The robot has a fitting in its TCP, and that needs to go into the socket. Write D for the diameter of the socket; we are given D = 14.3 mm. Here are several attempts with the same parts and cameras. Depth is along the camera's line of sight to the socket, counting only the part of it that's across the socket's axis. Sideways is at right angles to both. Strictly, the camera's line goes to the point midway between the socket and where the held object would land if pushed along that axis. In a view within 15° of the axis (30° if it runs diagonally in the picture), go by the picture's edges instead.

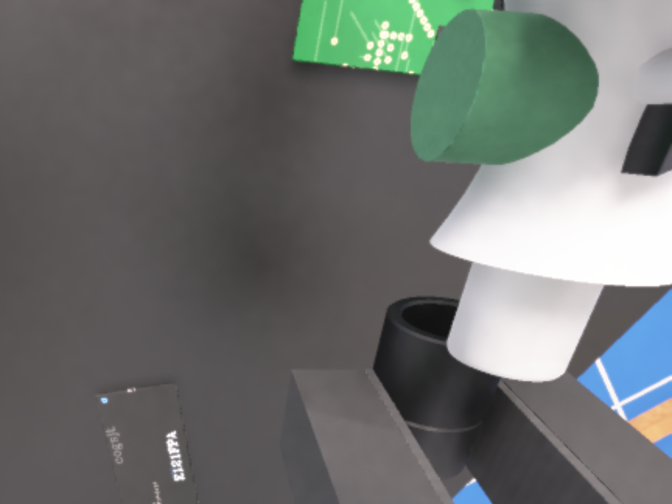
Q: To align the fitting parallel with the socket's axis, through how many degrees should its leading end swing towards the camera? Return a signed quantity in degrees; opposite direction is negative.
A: -6
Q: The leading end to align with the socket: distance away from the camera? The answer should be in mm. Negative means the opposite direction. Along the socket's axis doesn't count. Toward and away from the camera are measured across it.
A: 12.2
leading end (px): (501, 359)
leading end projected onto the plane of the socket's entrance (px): (499, 364)

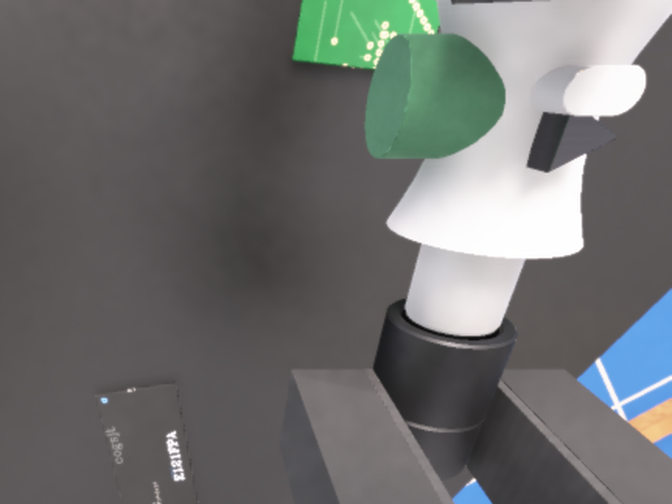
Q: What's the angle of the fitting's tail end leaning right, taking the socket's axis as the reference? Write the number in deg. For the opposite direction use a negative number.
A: 0
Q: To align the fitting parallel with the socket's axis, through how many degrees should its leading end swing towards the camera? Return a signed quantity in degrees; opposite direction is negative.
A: 0
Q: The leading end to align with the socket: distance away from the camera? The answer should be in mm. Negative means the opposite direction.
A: 0.0
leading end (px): (450, 317)
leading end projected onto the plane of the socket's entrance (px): (449, 318)

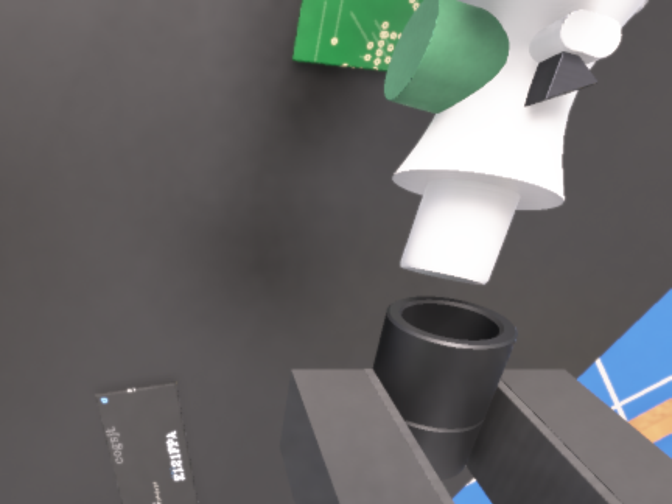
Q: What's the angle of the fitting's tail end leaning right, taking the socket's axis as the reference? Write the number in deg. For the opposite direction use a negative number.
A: 3
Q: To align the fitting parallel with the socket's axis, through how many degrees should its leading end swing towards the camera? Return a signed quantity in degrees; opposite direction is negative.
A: -22
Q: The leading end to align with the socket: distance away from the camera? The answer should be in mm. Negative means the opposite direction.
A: -7.6
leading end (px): (441, 275)
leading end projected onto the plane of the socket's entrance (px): (434, 298)

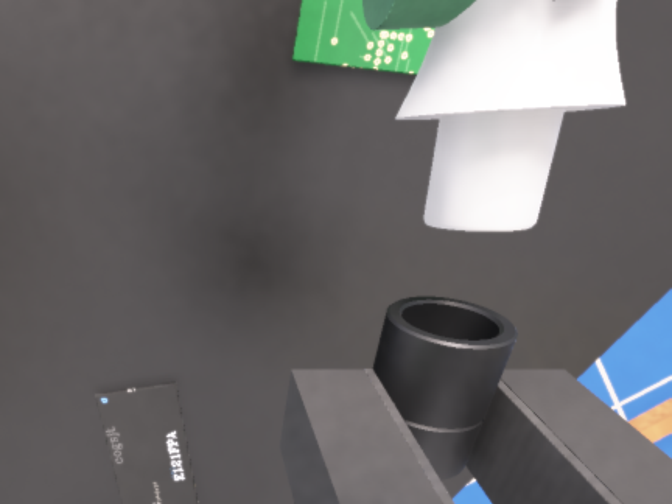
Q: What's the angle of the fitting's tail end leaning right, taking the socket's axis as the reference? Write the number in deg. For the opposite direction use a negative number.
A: -6
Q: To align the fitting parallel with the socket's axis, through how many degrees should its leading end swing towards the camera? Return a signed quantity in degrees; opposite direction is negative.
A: -5
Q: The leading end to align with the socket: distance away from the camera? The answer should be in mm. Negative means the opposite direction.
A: 2.1
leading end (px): (476, 224)
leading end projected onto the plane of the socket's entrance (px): (445, 322)

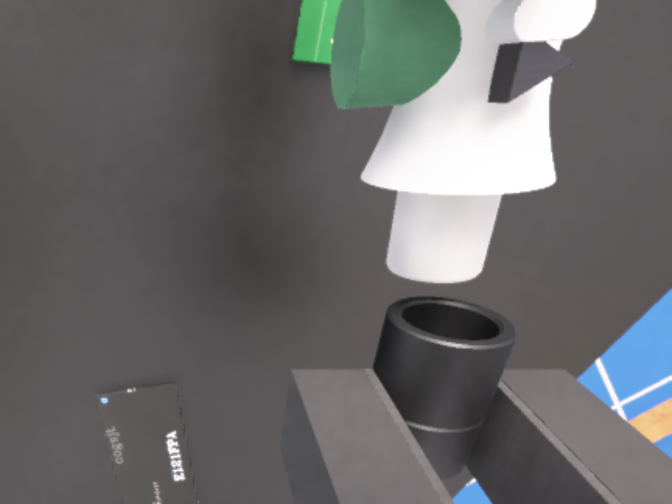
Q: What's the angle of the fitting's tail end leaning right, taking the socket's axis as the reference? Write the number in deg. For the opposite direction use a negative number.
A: -3
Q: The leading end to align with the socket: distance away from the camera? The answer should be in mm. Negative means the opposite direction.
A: -2.2
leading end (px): (431, 268)
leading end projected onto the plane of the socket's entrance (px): (420, 307)

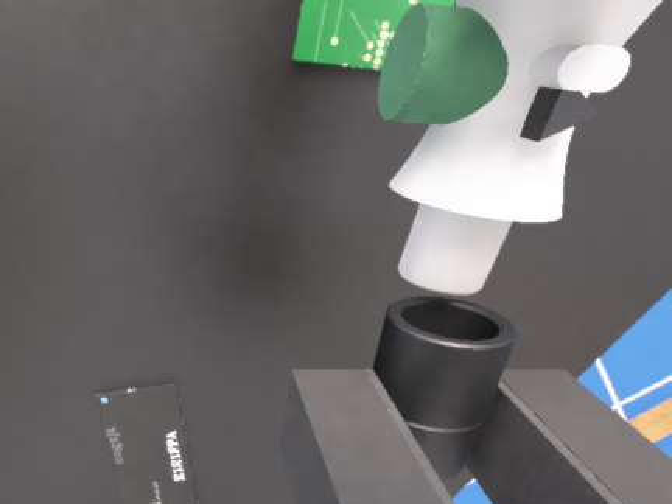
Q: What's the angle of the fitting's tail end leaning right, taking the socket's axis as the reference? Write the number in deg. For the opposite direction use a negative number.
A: 5
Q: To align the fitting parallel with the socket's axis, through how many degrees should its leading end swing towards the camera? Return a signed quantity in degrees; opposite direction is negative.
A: 0
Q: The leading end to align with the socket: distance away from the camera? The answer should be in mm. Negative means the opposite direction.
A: -10.0
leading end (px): (438, 278)
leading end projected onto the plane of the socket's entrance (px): (433, 293)

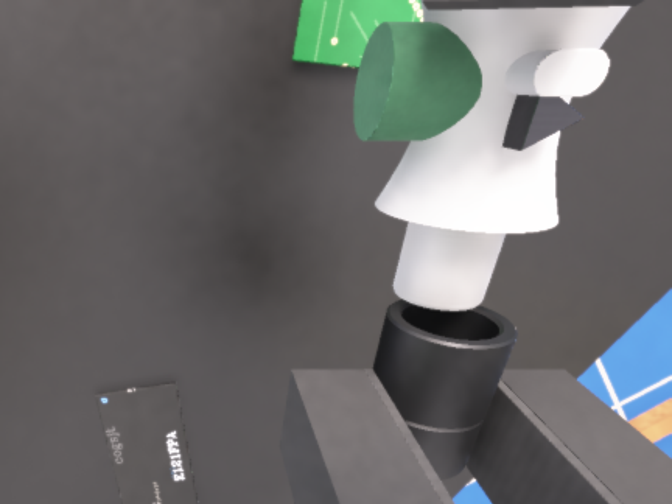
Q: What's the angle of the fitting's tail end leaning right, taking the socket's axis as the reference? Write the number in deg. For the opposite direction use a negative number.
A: 0
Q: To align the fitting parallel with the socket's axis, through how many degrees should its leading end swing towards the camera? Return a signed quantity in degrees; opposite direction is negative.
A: 0
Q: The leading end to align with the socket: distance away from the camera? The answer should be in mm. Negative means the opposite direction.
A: -4.9
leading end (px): (435, 294)
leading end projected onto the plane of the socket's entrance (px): (432, 303)

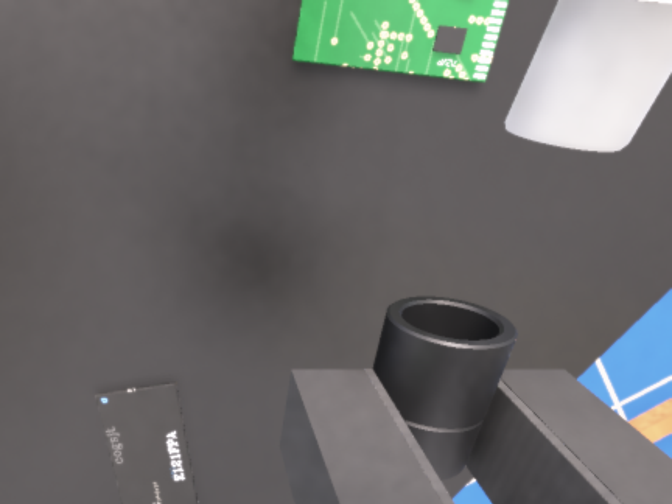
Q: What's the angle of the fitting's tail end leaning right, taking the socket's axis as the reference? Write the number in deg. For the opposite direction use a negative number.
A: 7
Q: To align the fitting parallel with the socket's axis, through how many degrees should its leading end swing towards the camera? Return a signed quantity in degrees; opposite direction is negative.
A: 4
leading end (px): (561, 137)
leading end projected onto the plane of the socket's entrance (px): (492, 324)
